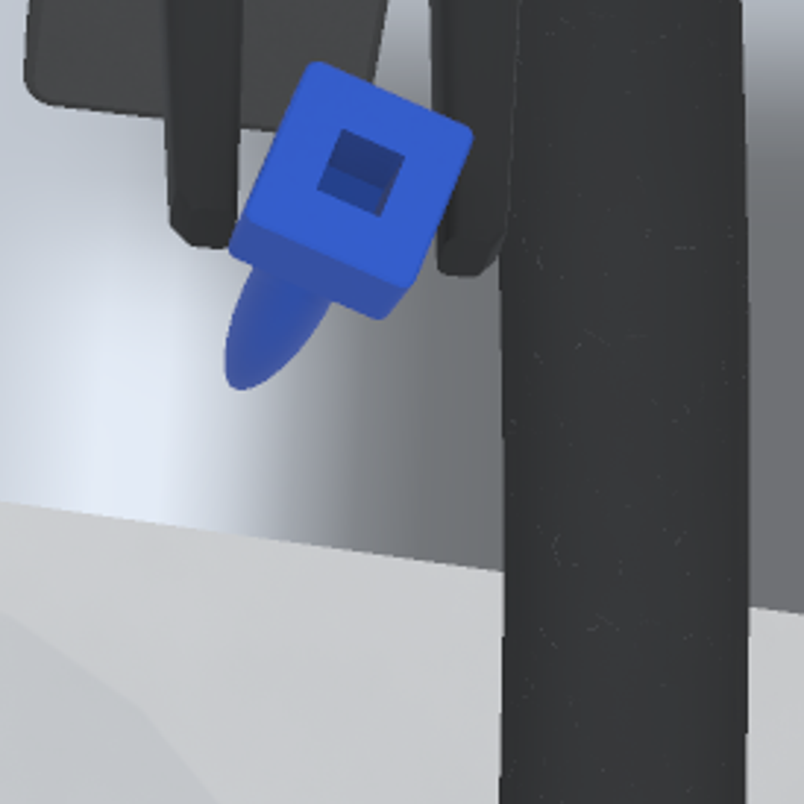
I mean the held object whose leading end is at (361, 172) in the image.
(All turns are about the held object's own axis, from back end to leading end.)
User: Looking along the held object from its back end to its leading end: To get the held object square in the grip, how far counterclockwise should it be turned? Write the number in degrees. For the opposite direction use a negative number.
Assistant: -18
